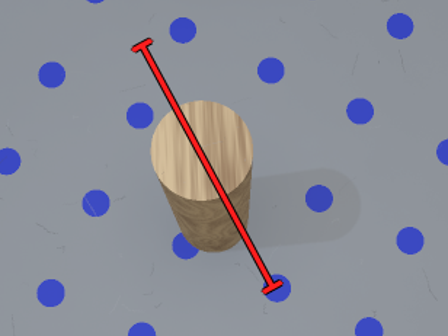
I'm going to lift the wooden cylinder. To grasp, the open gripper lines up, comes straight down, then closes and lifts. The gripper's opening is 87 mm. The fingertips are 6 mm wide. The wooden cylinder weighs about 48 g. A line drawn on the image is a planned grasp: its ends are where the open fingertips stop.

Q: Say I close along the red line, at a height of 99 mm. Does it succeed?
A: Yes.
